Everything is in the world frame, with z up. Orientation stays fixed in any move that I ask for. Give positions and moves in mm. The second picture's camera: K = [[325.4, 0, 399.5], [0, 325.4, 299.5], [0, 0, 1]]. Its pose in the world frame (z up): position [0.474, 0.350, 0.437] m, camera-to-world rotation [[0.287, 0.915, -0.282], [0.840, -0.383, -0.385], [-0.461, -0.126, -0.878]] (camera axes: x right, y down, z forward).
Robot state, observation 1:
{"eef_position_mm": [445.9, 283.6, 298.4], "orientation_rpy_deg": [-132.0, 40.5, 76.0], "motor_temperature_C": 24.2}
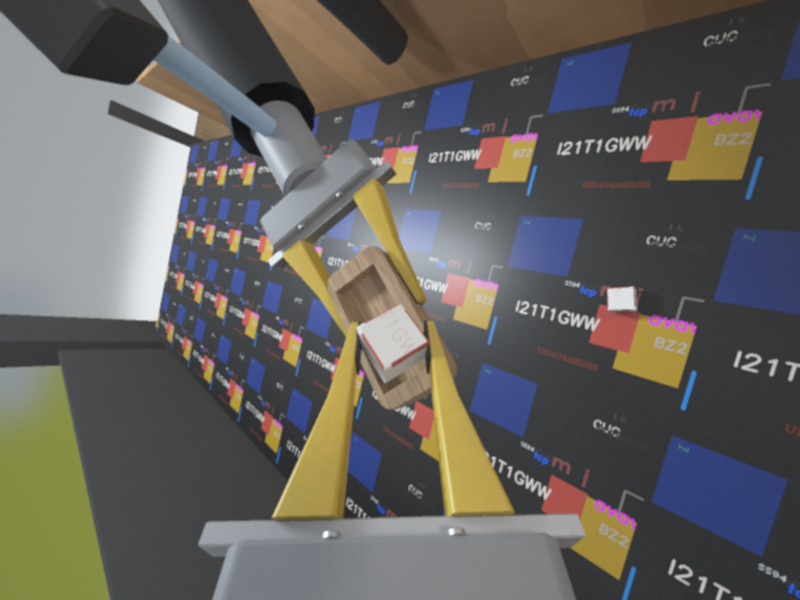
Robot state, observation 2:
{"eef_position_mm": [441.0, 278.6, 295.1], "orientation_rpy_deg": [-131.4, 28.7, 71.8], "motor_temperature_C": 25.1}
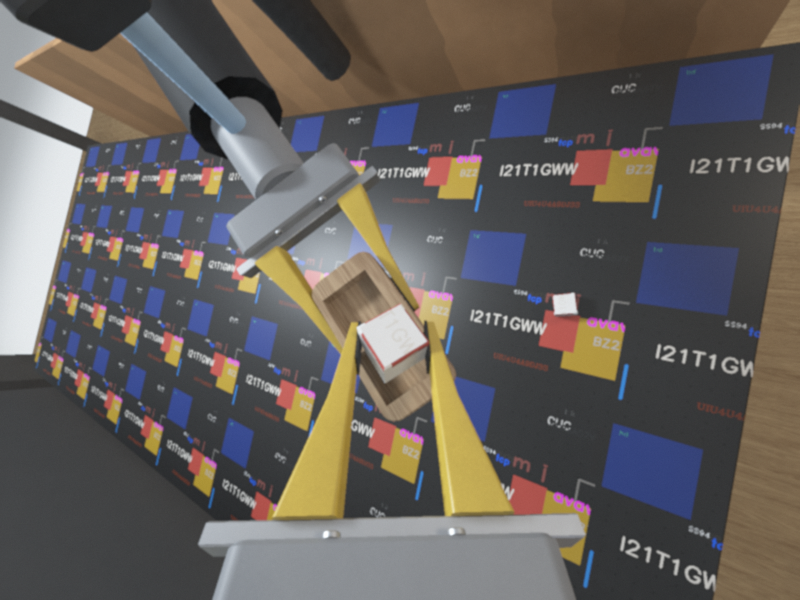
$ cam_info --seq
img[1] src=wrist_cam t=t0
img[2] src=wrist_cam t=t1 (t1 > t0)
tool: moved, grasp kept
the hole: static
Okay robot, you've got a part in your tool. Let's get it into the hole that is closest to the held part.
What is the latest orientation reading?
[-131.4, 28.7, 71.8]
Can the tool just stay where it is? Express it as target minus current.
[0.0, 0.0, 0.0]
